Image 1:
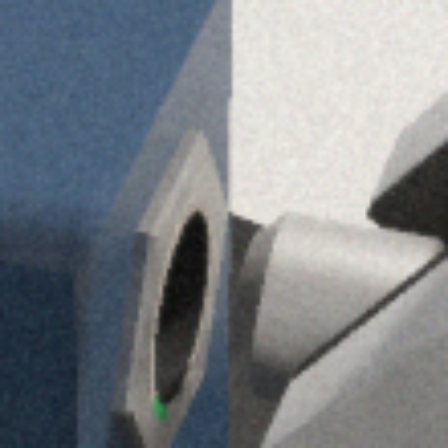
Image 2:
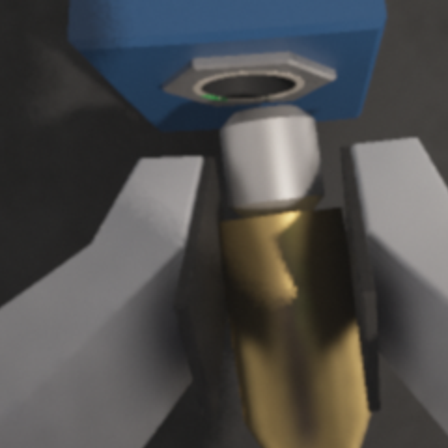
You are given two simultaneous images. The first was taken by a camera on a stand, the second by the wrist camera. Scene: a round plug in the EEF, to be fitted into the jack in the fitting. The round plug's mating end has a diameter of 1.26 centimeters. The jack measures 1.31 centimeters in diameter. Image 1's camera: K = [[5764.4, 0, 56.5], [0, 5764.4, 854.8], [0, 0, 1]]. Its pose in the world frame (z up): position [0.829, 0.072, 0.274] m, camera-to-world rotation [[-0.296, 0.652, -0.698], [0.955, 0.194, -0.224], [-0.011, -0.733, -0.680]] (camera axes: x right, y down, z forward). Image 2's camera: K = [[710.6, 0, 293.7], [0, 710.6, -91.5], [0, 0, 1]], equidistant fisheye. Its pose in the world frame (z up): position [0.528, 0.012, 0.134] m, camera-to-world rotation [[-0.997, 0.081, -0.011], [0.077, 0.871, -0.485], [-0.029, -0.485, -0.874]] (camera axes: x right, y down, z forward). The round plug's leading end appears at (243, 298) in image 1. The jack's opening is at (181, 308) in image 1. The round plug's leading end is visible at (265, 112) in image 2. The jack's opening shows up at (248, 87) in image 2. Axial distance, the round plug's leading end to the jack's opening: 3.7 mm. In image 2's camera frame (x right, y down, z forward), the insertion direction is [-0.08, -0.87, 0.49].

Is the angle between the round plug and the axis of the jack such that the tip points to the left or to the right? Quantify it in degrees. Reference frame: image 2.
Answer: 3.6° left
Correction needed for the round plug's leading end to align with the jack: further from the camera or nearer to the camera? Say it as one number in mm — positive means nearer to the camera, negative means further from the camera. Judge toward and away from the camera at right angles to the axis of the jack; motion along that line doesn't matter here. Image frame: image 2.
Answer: -0.2
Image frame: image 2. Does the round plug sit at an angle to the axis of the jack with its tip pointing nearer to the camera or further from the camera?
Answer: Nearer
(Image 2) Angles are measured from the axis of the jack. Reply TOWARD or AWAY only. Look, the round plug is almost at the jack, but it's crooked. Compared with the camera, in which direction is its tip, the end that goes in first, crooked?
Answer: TOWARD
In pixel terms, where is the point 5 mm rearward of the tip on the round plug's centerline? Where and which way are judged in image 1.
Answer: (317, 313)
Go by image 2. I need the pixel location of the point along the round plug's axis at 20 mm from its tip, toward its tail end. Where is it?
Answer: (285, 260)
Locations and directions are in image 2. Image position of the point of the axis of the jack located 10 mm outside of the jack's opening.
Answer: (253, 159)
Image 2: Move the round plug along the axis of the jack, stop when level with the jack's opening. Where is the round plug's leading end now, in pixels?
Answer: (263, 85)
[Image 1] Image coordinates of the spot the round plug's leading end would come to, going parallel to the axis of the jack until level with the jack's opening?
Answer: (189, 289)
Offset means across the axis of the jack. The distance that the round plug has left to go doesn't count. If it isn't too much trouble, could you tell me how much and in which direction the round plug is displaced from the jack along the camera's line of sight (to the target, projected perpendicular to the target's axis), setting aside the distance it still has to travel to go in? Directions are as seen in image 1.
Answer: 1.5 mm away from the camera
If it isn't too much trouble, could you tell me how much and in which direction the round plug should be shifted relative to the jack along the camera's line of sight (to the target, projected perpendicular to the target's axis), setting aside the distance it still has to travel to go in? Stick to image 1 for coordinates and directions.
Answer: 1.5 mm toward the camera
